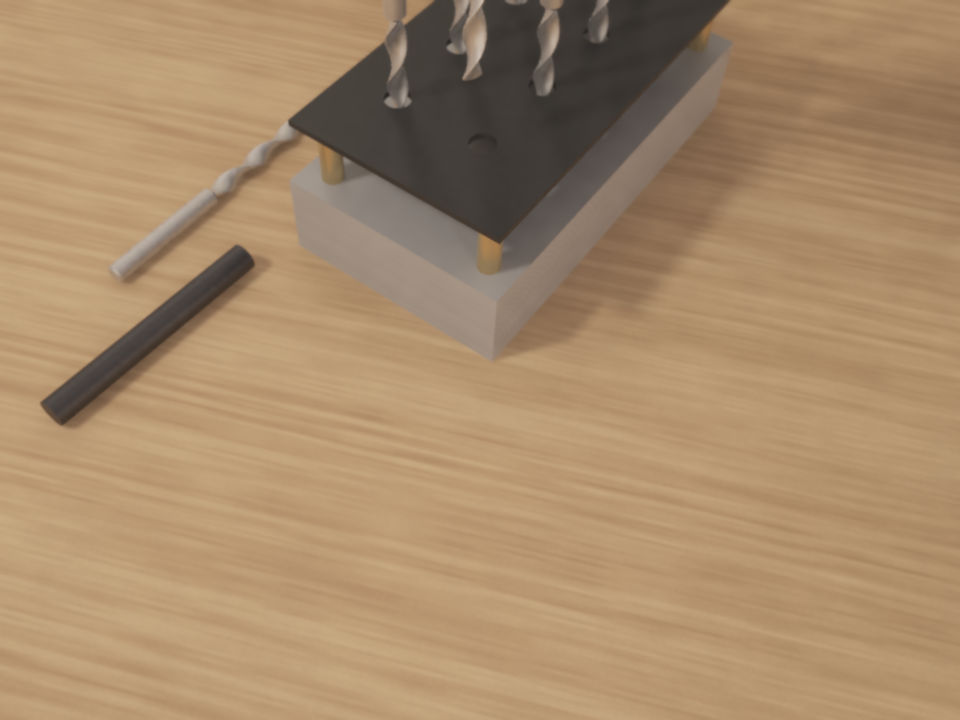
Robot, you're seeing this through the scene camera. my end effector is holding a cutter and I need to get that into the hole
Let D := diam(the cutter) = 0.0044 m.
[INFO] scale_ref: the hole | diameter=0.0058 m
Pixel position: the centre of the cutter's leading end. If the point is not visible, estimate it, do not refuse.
[472, 75]
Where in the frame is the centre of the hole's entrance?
[482, 143]
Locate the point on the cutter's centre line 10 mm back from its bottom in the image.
[474, 26]
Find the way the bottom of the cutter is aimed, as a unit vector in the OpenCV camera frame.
[-0.05, 0.67, 0.74]
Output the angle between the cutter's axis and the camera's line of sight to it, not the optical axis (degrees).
57
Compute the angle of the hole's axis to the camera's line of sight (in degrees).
46
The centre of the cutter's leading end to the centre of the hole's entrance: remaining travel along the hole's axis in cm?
1.65 cm
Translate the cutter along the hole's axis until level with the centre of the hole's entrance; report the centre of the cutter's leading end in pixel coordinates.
[469, 141]
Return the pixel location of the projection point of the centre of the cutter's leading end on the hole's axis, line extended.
[486, 77]
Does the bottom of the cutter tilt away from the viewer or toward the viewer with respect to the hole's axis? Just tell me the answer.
toward
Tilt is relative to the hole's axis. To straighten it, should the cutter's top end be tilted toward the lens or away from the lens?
Toward the lens, 7 degrees.
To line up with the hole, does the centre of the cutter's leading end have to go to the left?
no
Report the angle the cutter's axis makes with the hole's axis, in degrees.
7
